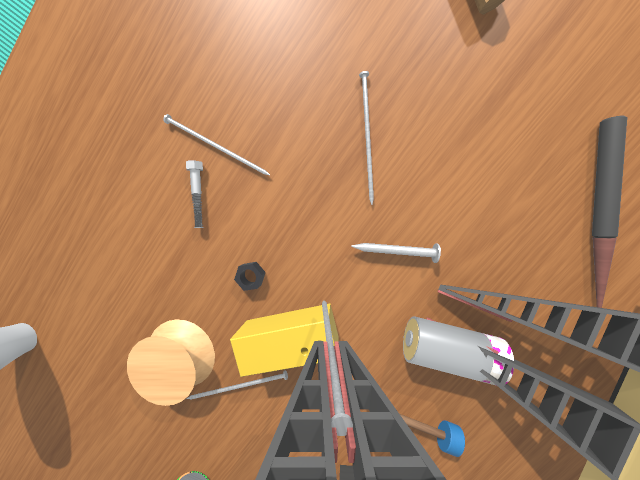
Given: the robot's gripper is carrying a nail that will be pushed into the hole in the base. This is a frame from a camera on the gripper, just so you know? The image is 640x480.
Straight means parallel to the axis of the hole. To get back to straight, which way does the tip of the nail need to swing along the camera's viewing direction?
Away from the camera

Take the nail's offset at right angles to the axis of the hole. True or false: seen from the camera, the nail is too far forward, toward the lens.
True

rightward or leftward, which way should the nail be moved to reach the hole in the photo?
leftward

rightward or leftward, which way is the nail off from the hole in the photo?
rightward

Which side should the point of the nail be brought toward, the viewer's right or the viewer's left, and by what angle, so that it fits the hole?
The viewer's right, 8°
